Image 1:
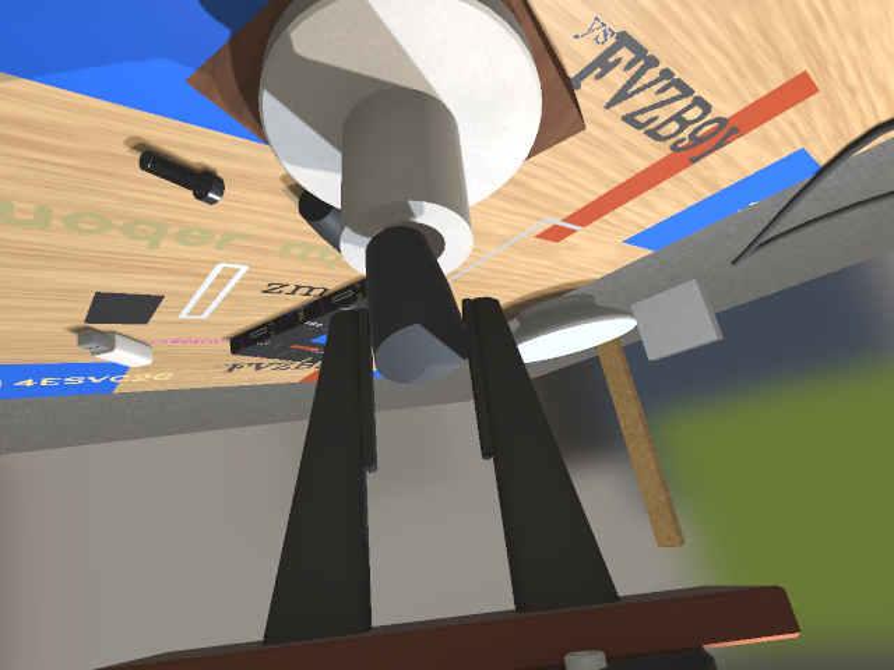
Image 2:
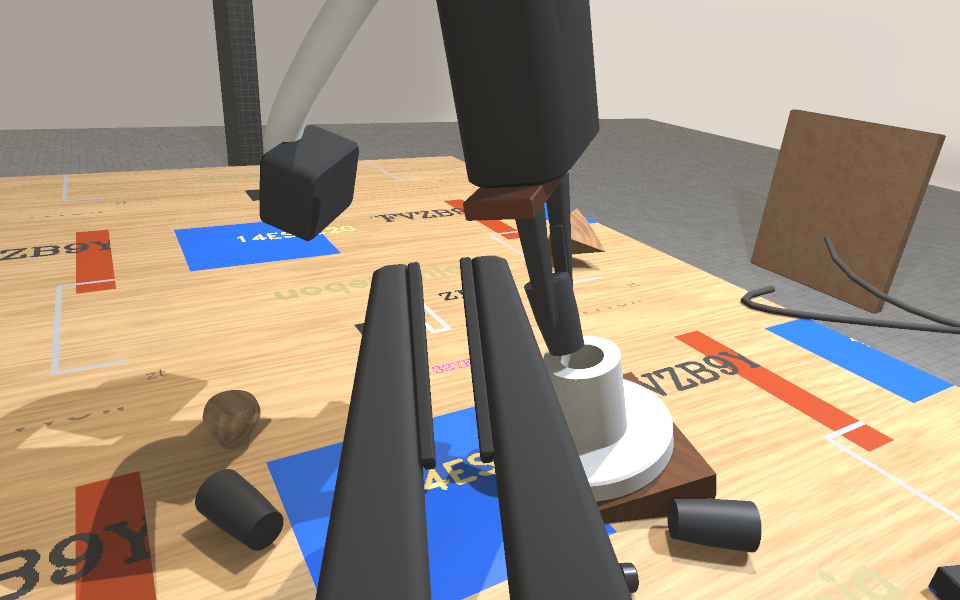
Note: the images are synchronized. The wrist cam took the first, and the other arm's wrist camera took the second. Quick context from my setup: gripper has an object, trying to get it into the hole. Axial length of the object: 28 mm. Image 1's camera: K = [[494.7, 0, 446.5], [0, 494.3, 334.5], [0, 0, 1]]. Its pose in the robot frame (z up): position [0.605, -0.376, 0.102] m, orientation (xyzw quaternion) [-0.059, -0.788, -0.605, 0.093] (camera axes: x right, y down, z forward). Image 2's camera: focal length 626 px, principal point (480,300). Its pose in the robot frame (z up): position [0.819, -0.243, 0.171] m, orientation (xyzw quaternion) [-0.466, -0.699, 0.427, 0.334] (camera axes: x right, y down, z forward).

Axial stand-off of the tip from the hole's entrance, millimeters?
4.9 mm
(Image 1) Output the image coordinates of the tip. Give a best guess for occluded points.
(397,252)
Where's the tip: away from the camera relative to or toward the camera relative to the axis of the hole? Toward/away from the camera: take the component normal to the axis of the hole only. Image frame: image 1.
Toward
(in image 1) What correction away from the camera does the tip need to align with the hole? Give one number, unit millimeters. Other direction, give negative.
4.7
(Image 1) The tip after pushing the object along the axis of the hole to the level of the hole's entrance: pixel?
(396,234)
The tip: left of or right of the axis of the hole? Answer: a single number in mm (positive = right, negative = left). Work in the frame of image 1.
-2.2
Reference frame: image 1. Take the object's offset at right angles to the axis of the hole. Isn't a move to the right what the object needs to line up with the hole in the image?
Yes
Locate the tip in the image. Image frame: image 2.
(566,348)
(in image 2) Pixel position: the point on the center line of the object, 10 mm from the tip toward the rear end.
(559,324)
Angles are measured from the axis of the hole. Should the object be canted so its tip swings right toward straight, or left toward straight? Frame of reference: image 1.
Right
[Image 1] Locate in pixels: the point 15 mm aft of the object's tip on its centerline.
(410,301)
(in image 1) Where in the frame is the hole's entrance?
(407,246)
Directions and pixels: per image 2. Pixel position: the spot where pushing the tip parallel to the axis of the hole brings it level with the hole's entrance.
(568,358)
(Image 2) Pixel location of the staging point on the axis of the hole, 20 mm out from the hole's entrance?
(576,312)
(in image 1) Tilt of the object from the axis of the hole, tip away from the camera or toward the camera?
Away
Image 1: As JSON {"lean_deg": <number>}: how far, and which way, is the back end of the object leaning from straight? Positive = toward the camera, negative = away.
{"lean_deg": 12}
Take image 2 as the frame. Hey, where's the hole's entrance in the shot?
(581,356)
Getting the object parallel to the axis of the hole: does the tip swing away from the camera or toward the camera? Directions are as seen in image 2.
Away
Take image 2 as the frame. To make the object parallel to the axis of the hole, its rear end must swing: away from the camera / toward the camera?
Toward
